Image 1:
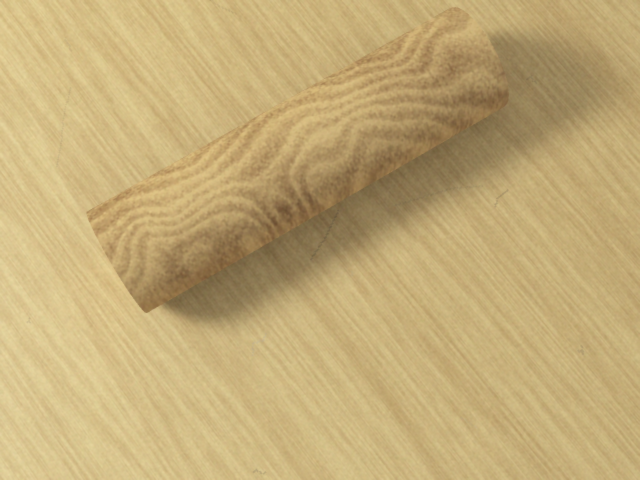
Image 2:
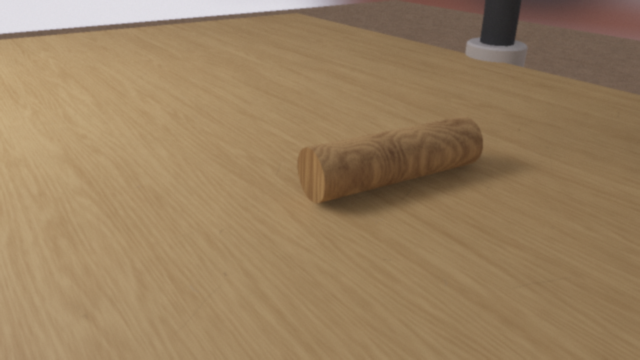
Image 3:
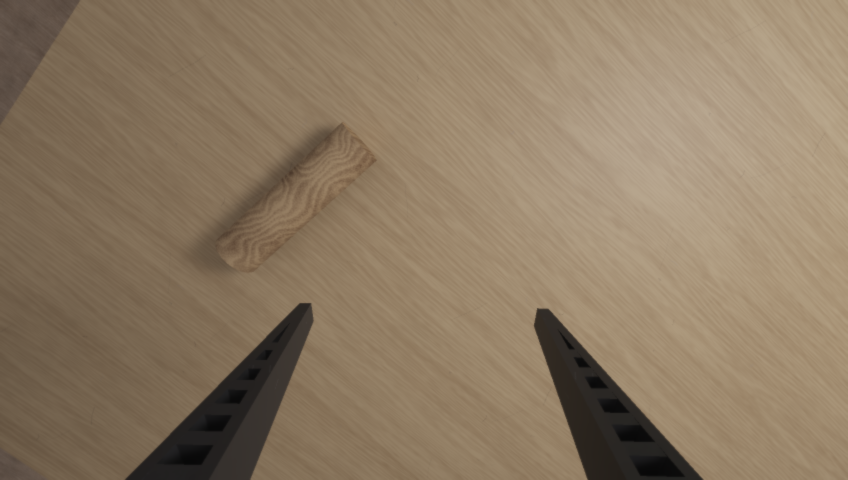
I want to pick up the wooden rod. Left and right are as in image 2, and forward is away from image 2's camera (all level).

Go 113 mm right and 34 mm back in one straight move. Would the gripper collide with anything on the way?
No.
